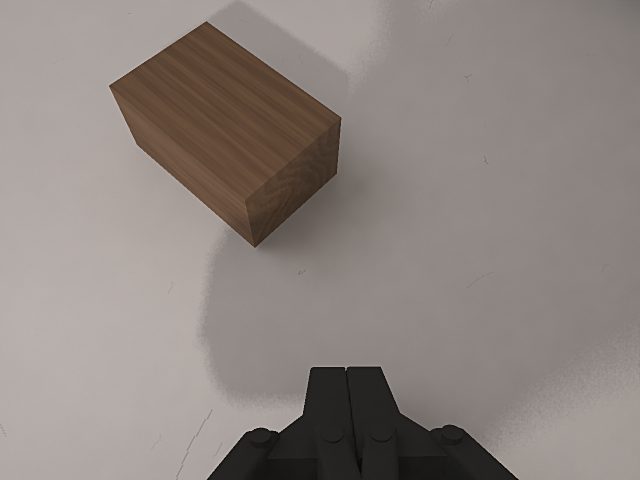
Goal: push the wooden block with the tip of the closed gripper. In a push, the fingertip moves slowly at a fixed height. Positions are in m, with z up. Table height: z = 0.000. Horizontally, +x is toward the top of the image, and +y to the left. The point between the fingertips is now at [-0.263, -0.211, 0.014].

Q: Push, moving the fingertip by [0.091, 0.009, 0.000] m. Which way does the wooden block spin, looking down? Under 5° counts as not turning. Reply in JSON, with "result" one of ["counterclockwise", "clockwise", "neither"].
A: {"result": "counterclockwise"}

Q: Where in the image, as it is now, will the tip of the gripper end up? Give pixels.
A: [314, 131]

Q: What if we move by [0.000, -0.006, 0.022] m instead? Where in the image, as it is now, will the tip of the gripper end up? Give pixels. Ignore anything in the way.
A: [375, 379]
